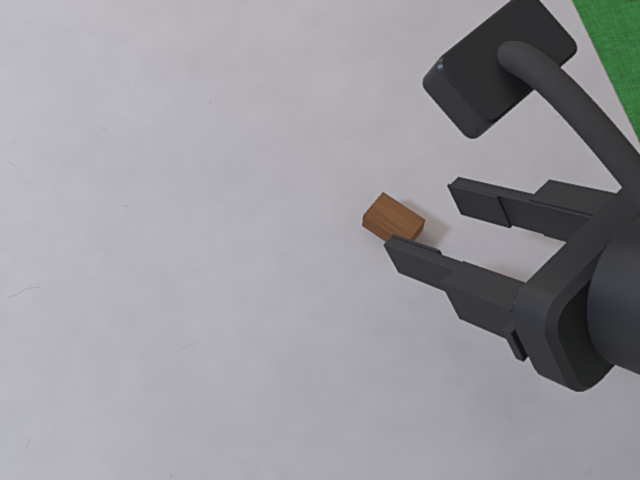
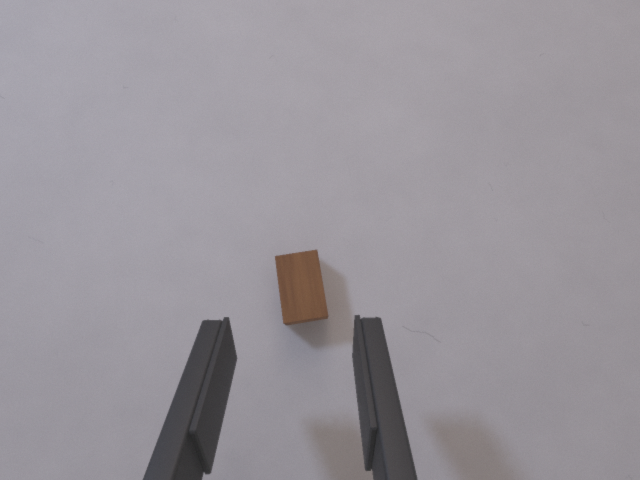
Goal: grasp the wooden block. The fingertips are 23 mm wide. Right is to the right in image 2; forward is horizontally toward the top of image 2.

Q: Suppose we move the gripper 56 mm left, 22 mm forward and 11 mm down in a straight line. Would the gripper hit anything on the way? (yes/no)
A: no
